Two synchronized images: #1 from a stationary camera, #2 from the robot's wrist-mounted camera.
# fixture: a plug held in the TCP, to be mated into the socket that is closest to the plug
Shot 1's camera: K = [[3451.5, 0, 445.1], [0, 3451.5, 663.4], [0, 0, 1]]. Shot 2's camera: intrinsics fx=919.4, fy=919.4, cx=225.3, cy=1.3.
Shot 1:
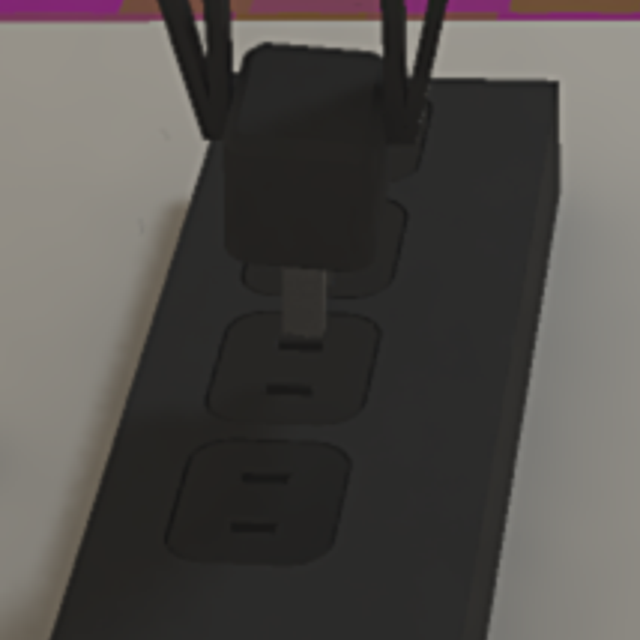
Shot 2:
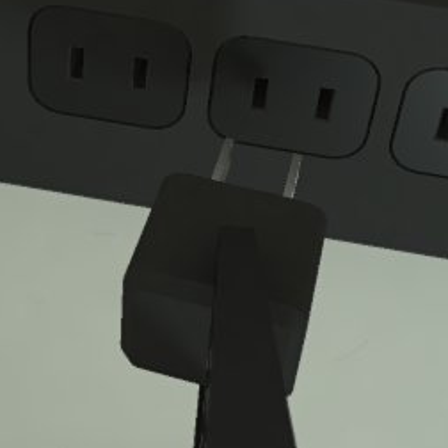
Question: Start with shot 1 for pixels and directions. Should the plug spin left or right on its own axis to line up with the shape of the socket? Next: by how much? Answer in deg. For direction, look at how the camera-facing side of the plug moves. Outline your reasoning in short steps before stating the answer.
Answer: Across its tip, its midline runs from (288, 306) to (328, 309)
Matched to the socket, that would run from (288, 306) to (328, 310)
So it's rolled about 1° right
=> left, 1 deg
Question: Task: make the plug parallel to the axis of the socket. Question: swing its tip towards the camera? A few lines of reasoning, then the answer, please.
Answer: If it were straight, the plug would be seen about 57° from end-on
It's seen about 50° from end-on
Its rear end leans 57 - 50 = 7° towards the camera, so its tip points away from the camera
=> yes
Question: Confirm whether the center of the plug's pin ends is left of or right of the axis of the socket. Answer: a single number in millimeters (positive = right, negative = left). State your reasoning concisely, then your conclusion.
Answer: Tip at (308, 308), socket at (293, 366)
Gap along the axis ≈ 14.1 mm
Pushed straight in, it lands at (313, 382)
Its miss has a component of 18.6 px right
Scale that way ≈ 6.22 px/mm
Offset = 18.6 / 6.22 = 3.0 mm
=> 3.0
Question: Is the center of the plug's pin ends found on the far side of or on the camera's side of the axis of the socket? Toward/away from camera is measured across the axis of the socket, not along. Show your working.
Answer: Shot 1: tip at (308, 308), socket at (293, 366)
Shot 2: tip at (262, 157), socket at (291, 99)
Let g be the gap along the axis, d the offset away from shot 1's camera, and s the offset to the right in shot 1
s ≈ 3.0 mm
In shot 1 it looks 9.0 mm out along the axis: 0.83 g + 0.56 d = 9.0
In shot 2 it looks -4.4 mm across the axis (right is positive): 0.99 d + 0.12 s = -4.4
Solving: g = 14.1 mm, d = -4.8 mm
=> camera's side
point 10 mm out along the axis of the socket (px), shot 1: (289, 314)
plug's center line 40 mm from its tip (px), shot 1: (309, 100)
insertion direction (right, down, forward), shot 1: [0.04, 0.78, 0.63]
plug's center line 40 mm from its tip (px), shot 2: (208, 339)
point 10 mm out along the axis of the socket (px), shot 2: (288, 131)
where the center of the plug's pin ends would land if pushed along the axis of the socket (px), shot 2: (268, 111)
